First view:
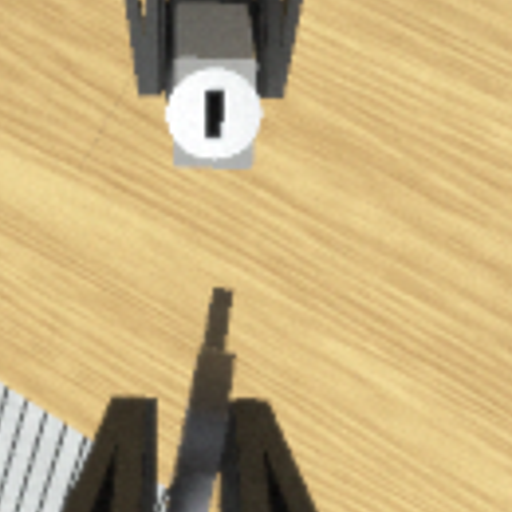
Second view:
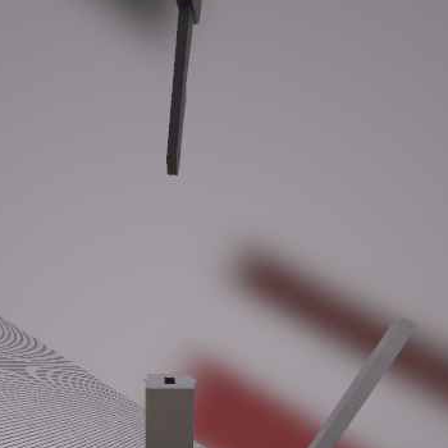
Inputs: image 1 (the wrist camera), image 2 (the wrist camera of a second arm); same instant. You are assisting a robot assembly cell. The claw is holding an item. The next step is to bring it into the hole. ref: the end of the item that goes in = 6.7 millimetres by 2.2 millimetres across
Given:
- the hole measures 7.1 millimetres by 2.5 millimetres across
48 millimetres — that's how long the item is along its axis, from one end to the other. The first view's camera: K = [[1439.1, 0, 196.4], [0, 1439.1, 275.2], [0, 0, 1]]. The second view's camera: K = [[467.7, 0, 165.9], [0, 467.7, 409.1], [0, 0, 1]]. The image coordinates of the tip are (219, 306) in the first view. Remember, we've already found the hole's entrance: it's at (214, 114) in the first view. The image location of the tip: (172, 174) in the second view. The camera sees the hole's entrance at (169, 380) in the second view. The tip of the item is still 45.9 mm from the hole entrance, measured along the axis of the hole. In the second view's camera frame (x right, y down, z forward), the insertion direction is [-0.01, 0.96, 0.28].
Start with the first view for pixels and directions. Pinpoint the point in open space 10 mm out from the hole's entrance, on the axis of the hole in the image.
(216, 138)
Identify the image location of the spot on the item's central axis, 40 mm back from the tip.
(191, 481)
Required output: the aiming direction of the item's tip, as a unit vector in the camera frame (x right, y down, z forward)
[0.07, -0.34, 0.94]
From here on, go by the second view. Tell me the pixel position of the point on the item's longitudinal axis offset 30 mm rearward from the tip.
(186, 11)
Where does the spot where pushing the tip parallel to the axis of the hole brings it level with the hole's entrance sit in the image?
(170, 374)
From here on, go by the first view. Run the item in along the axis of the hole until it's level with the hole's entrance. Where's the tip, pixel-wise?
(211, 163)
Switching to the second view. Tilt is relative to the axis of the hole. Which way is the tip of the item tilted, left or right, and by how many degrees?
Left, 5 degrees
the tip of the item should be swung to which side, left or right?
right
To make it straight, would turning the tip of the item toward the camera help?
Yes
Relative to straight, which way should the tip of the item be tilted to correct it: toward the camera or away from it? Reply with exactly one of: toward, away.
toward
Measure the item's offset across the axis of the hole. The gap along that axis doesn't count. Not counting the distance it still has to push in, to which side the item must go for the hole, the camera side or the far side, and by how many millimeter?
To the camera side, 7.0 mm.
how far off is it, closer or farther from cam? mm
farther, 7.0 mm
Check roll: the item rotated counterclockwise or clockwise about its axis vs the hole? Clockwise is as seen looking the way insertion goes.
Clockwise
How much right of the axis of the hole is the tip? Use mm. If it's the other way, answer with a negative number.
0.1
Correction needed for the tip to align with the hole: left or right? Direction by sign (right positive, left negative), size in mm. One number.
-0.1
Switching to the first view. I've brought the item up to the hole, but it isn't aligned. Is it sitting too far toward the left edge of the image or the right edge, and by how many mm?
The left edge, 0.8 mm
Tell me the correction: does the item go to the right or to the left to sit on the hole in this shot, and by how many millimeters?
To the right, 0.8 millimeters
